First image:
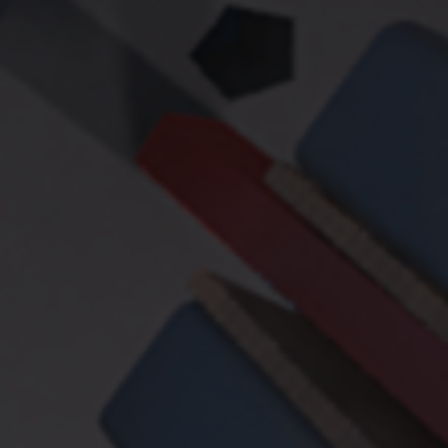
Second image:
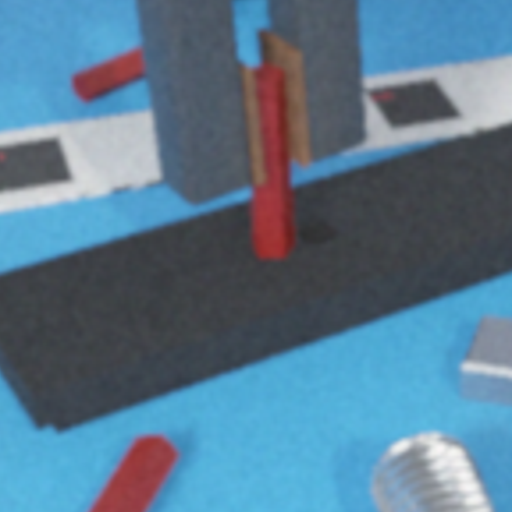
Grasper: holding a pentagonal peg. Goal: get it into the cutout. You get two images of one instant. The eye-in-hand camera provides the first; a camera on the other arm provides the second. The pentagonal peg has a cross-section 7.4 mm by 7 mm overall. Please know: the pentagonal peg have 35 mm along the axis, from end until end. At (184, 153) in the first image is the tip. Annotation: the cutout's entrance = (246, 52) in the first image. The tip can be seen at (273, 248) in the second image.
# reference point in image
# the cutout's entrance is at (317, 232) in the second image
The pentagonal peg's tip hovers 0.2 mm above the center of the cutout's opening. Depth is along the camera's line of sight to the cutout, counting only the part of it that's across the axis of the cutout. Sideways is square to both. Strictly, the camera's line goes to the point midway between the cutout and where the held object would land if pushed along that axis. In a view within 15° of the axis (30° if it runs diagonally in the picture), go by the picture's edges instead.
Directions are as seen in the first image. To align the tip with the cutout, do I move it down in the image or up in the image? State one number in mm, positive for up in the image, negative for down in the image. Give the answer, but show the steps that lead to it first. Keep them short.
Tip at (184, 153), cutout at (246, 52)
Gap along the axis ≈ 0.2 mm
Pushed straight in, it lands at (183, 152)
Its miss has a component of 118.8 px down in the image
Scale that way ≈ 13.2 px/mm
Offset = 118.8 / 13.2 = 9.0 mm
=> 9.0
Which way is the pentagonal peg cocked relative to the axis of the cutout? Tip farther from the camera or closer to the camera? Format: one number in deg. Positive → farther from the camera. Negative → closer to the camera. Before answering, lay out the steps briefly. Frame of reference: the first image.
If it were straight, the pentagonal peg would be seen about 37° from end-on
It's seen about 37° from end-on
Its rear end leans 37 - 37 = 0°
=> 0
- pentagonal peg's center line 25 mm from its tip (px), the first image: (403, 338)
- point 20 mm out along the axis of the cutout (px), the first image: (427, 177)
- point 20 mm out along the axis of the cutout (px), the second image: (313, 137)
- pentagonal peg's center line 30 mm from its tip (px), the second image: (265, 101)
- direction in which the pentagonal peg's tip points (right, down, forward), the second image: [-0.04, 0.86, 0.51]
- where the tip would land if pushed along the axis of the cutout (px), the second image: (273, 249)
